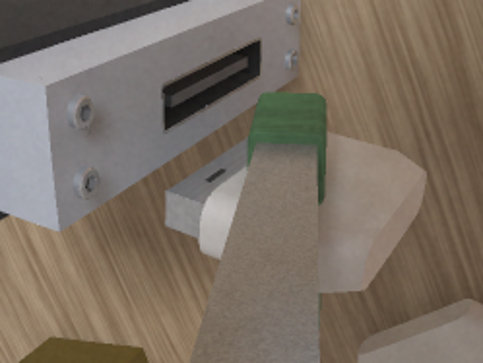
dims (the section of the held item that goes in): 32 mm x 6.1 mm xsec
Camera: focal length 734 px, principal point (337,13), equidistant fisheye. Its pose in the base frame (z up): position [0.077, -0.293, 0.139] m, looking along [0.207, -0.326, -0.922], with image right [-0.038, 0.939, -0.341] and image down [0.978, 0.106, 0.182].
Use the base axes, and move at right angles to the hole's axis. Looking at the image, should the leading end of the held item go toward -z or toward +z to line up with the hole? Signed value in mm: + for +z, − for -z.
-3

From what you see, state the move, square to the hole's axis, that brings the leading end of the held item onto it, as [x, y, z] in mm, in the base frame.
[-14.6, 0.0, -3.4]

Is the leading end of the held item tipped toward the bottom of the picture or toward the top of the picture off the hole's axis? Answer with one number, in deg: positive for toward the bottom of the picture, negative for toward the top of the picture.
-6

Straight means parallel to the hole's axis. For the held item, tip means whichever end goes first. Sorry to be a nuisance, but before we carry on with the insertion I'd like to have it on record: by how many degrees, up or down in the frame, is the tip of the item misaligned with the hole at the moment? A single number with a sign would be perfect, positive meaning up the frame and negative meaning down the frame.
+6°

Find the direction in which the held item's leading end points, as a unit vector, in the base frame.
[-0.09, -1.00, -0.04]

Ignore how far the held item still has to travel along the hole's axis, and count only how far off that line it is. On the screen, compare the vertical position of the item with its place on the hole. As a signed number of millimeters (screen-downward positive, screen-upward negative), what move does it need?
-15 mm

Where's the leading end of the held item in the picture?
(219,170)

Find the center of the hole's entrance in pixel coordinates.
(217,80)

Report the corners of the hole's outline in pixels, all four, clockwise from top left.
(162,87), (260,39), (260,74), (164,131)

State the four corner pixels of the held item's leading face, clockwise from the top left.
(165,190), (264,124), (262,154), (164,225)

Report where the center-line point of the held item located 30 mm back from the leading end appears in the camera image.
(389,223)

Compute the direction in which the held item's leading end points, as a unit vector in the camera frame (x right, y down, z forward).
[-0.92, -0.20, 0.34]

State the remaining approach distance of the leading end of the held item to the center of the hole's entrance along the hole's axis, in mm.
2 mm

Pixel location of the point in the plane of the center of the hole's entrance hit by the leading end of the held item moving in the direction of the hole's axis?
(208,168)
